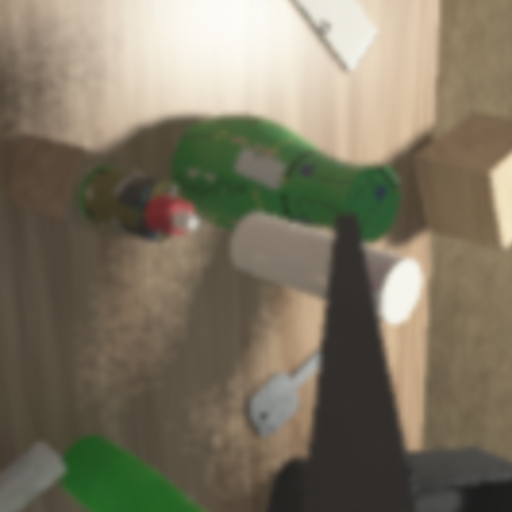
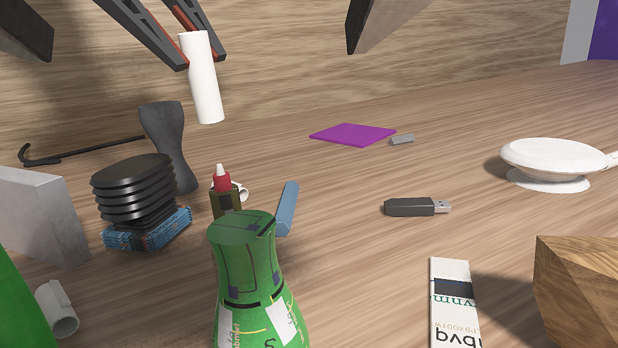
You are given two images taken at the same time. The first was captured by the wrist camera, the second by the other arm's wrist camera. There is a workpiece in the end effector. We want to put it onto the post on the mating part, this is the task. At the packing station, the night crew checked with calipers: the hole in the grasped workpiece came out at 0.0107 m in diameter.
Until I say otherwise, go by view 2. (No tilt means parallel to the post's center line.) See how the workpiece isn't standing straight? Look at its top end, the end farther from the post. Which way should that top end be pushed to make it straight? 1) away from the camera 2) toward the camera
1
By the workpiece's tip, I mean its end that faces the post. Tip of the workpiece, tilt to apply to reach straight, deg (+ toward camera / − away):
6°
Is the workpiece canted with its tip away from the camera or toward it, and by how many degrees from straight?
Tip away from the camera, 6°
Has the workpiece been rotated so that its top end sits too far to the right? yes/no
no
